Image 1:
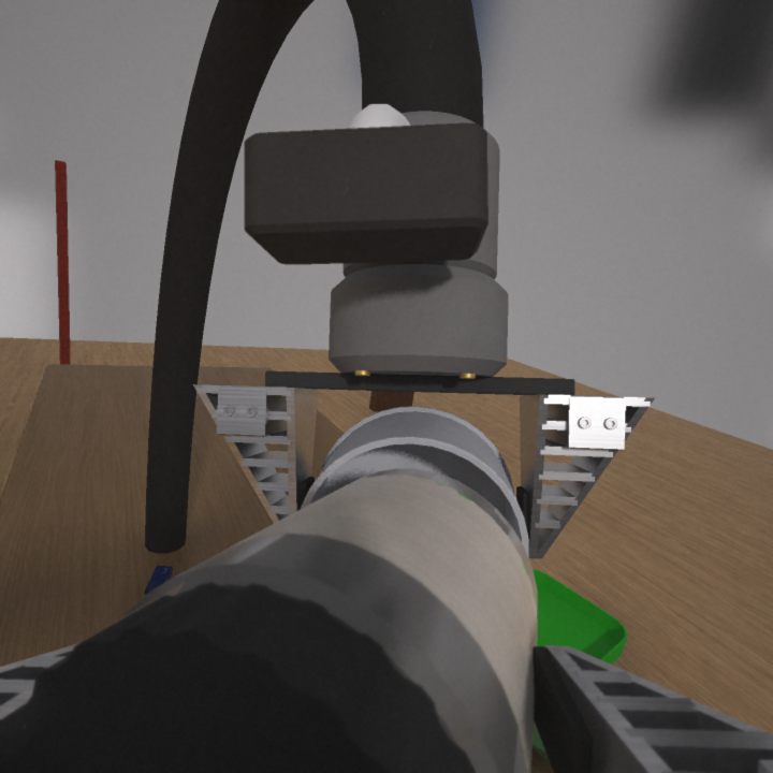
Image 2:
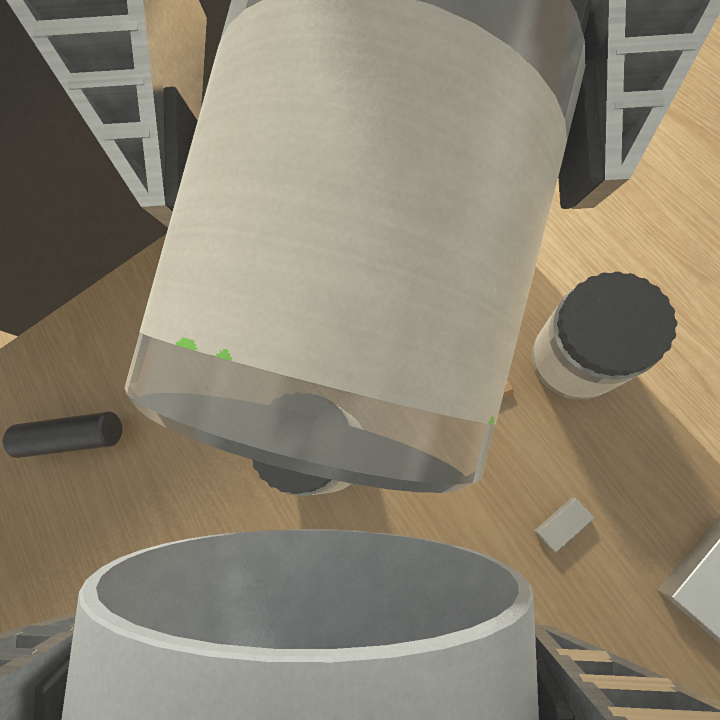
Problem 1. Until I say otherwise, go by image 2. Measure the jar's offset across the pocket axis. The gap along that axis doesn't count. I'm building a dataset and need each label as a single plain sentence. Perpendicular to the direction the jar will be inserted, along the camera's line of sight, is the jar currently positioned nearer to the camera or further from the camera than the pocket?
It is positioned nearer to the camera.
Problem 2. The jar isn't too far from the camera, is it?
No, it isn't.
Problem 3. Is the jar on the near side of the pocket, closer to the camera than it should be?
Yes
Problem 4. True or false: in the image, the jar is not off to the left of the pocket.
False
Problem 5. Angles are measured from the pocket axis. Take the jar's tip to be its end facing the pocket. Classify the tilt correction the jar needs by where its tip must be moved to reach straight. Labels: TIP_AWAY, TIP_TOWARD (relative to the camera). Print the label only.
TIP_TOWARD
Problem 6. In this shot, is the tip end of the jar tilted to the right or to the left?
It's tilted to the left.
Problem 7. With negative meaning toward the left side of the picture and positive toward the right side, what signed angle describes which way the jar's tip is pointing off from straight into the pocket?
-12°
